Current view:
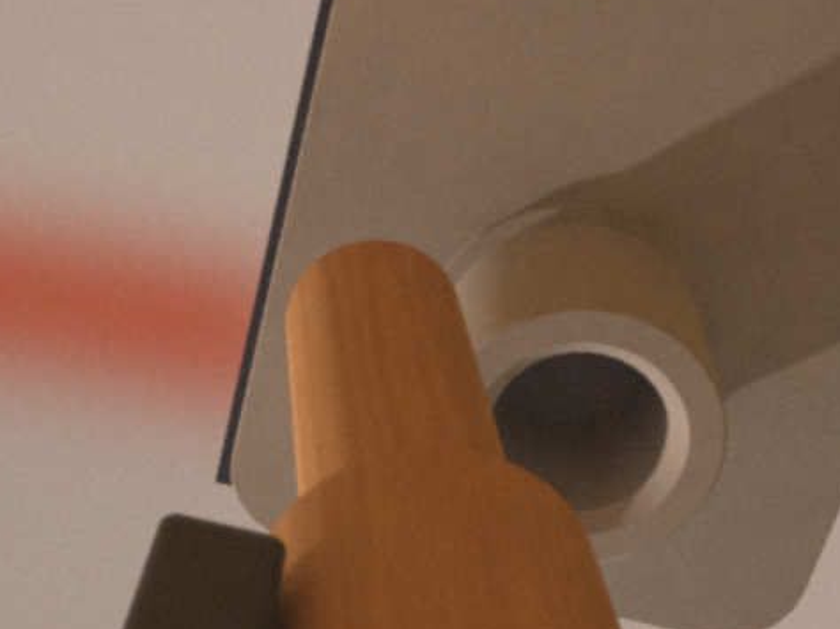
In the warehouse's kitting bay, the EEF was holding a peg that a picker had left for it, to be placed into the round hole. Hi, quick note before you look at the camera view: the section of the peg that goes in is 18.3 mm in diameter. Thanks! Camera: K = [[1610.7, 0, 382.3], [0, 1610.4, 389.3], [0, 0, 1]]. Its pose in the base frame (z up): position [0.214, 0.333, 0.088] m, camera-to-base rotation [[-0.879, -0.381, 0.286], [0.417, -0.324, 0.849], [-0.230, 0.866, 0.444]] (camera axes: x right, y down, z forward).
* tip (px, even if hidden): (371, 312)
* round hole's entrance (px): (579, 441)
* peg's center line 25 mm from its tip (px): (393, 430)
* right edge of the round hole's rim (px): (671, 442)
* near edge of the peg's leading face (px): (370, 250)
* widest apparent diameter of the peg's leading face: 135 px
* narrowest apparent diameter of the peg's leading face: 121 px
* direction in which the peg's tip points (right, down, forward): [-0.08, -0.48, 0.87]
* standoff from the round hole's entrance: 4 mm
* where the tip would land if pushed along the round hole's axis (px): (374, 296)
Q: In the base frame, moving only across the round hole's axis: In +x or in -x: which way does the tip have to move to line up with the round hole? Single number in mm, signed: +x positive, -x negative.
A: -24
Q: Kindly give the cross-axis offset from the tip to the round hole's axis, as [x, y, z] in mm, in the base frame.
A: [-24.4, 9.9, 11.4]
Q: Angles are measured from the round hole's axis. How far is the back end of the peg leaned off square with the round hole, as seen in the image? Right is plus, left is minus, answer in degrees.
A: 8°
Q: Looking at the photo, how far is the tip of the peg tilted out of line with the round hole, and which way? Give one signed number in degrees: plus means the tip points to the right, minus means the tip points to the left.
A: -8°
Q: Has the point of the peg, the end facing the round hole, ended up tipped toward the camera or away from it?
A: Toward the camera
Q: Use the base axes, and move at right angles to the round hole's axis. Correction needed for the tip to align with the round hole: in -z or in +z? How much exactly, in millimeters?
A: 11 mm +z
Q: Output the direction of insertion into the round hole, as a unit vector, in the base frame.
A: [0.38, 0.93, 0.00]
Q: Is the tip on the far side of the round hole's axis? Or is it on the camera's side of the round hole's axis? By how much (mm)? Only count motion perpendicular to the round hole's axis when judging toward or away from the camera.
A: 18 mm to the camera's side
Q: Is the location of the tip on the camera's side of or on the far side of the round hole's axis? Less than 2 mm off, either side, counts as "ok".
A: camera's side
